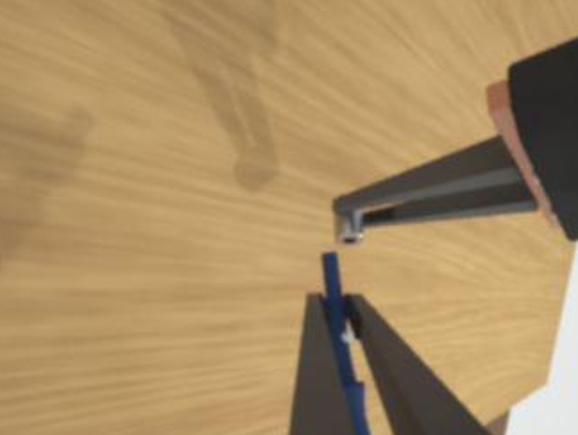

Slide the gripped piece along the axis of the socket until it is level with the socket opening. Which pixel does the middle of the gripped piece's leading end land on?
(325, 189)
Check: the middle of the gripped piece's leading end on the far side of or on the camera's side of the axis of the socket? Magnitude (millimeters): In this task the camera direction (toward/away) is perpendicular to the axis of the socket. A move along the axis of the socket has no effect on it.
Can't tell exactly from this view: probably between 56.0 mm to the camera's side and 46.0 mm to the camera's side. A closer look or another angle would help.
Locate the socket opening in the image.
(349, 240)
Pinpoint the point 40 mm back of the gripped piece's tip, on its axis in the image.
(343, 368)
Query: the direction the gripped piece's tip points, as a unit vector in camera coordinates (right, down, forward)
[-0.09, -0.96, 0.26]
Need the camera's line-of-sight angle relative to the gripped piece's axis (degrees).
80°
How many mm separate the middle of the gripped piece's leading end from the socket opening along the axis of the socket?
28.0 mm
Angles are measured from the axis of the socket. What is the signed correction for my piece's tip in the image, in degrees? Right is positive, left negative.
4°
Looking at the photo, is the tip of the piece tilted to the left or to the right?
To the left.
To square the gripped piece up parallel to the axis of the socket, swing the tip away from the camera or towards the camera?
away
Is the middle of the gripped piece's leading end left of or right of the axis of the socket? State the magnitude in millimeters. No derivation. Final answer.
left, 9.2 mm
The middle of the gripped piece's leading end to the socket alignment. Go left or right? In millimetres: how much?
right, 9.2 mm
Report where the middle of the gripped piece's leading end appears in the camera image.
(328, 253)
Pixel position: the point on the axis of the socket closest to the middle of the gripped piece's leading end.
(353, 292)
